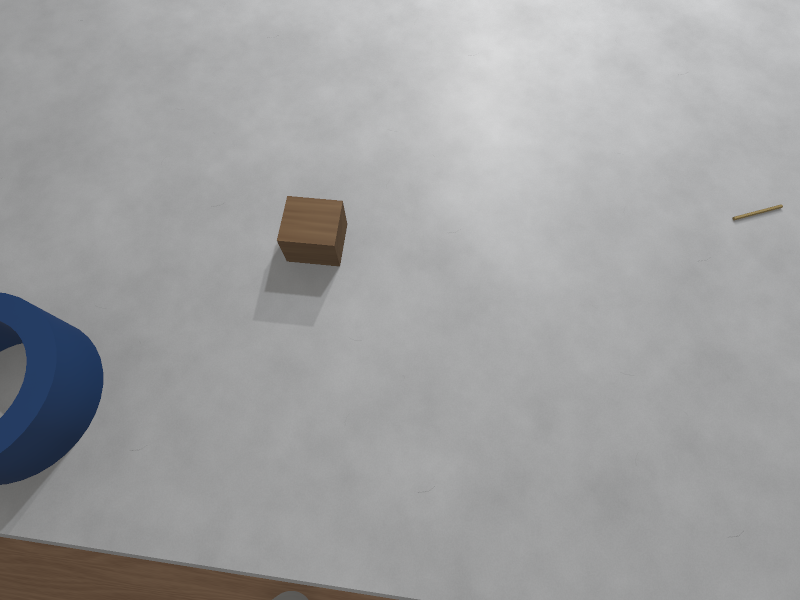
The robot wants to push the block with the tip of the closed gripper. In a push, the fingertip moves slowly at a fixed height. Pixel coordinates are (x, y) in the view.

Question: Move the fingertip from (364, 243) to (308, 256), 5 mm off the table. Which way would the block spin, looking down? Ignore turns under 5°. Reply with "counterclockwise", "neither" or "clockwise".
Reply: clockwise
